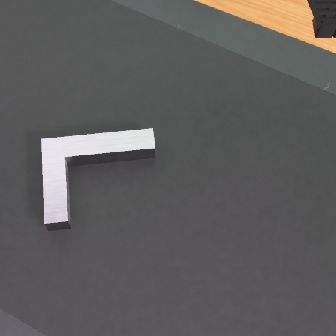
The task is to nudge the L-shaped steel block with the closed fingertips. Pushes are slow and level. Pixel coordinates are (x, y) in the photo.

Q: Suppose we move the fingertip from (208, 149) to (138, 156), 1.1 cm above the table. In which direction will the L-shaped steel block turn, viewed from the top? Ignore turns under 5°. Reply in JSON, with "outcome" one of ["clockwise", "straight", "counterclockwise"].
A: {"outcome": "straight"}
